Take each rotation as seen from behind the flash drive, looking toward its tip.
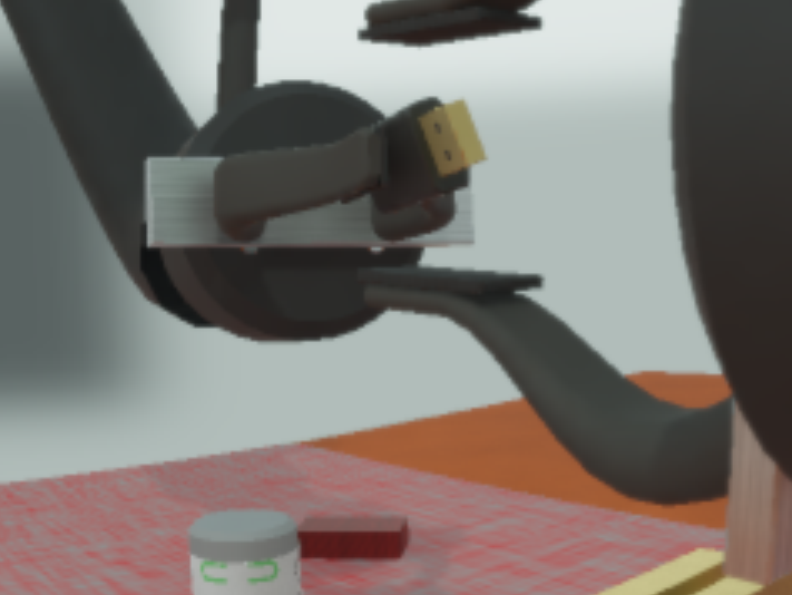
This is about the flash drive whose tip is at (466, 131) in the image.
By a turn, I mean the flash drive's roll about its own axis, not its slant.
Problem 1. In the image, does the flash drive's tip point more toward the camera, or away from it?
Toward
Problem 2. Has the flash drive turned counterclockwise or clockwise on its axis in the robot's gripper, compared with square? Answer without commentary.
Clockwise
